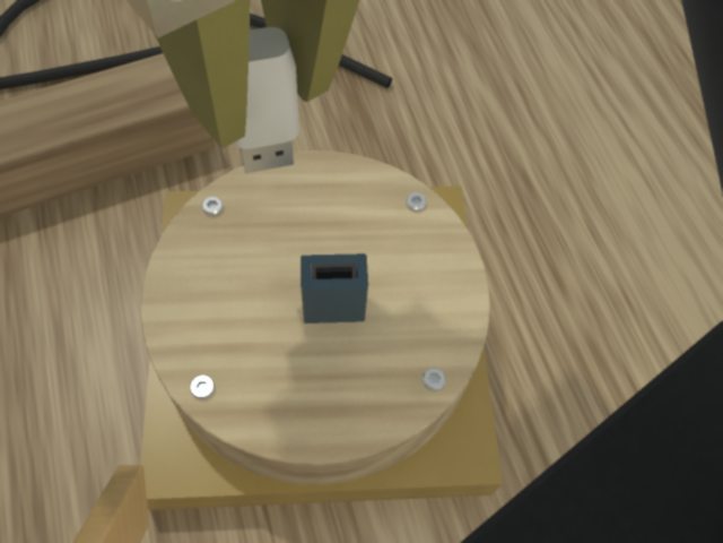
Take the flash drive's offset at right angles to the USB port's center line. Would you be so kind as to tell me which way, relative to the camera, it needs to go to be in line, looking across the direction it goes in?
Toward the camera
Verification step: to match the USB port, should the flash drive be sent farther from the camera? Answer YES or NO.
NO
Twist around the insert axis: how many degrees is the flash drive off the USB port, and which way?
12°, counterclockwise
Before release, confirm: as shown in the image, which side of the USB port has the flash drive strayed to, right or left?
Left
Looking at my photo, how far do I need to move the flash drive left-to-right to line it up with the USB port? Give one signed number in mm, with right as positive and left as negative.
+14.7 mm
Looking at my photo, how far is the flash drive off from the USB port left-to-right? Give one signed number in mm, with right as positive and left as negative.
-14.7 mm
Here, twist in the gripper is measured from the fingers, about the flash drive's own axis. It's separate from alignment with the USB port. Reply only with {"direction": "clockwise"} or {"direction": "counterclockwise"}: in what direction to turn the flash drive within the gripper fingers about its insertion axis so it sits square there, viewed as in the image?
{"direction": "counterclockwise"}
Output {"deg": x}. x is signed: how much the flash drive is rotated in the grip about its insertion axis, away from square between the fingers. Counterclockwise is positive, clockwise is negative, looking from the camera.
{"deg": -23}
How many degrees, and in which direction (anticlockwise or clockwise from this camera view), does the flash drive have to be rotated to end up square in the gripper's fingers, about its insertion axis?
23°, anticlockwise
